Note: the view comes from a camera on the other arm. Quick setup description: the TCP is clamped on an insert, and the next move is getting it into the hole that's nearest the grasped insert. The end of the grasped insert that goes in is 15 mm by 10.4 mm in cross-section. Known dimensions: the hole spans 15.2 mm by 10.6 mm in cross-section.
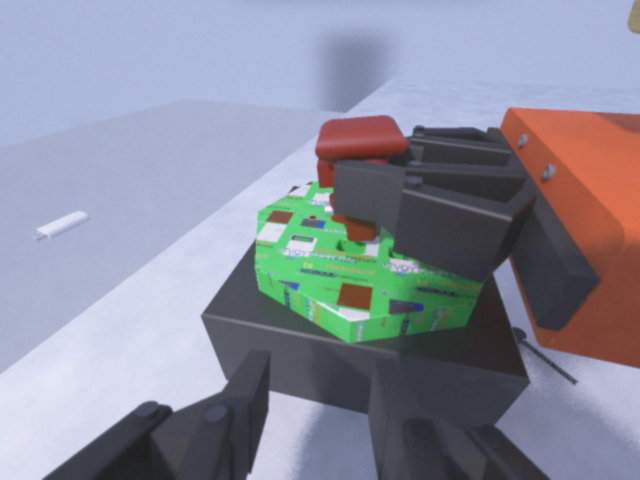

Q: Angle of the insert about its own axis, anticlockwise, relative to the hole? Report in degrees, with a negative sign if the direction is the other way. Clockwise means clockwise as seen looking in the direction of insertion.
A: 10
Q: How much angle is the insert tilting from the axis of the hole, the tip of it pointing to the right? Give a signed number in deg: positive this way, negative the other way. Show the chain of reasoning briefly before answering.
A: Tip at (361, 235)
50 mm back along its center line: (358, 137)
If it were straight, that would be at (370, 138)
The difference has a component of 11.3 px to the left
At about 2.4 px/mm, that's 11.3 / 2.4 = 4.7 mm
Its top leans asin(4.7 / 50) = 5° that way, so its tip points to the right
Final answer: 5
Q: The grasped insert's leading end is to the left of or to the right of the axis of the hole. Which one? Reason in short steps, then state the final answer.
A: Tip at (361, 235), hole at (351, 245)
Gap along the axis ≈ 6.3 mm
Pushed straight in, it lands at (360, 245)
Its miss has a component of 8.4 px to the right
Scale that way ≈ 1.88 px/mm
Offset = 8.4 / 1.88 = 4.5 mm
Final answer: right
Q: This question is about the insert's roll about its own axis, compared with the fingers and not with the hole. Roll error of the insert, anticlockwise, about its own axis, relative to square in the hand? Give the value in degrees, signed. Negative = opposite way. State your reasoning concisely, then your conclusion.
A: Across its tip, its midline runs from (347, 236) to (374, 235)
Square in the fingers, that would run from (347, 234) to (374, 237)
So it's rolled about 13° anticlockwise
Final answer: 13
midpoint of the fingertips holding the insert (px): (344, 173)
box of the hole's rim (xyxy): [335, 238, 367, 253]
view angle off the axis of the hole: 53 degrees
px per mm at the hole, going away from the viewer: 1.1
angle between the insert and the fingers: 95 degrees
